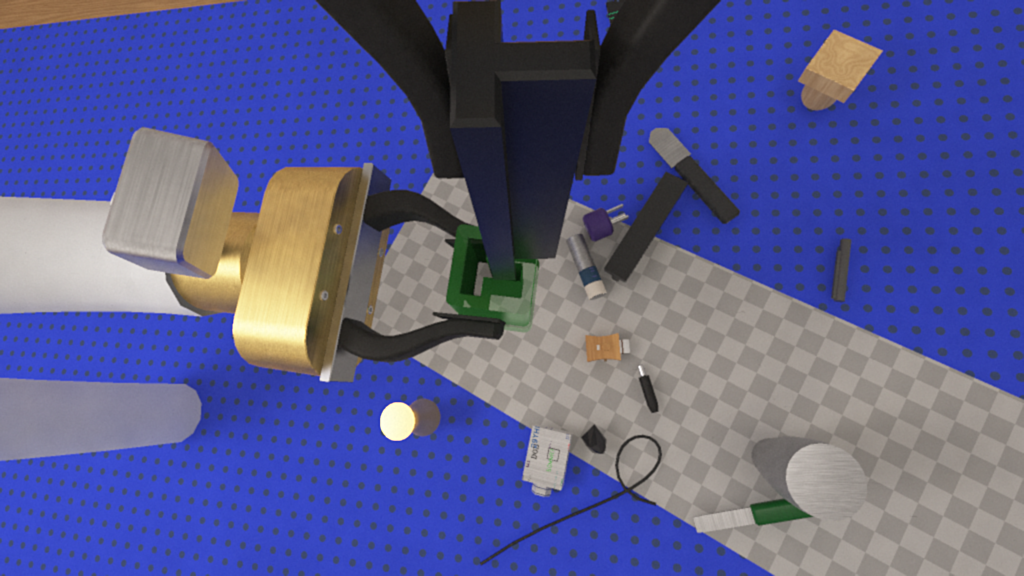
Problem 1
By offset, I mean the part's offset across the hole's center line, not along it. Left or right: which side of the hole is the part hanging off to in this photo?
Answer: right
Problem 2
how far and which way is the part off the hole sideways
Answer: 13.5 mm right
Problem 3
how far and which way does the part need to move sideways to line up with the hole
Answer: 13.5 mm left
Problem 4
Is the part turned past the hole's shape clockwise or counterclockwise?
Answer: counterclockwise
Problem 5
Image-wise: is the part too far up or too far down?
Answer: Too far up
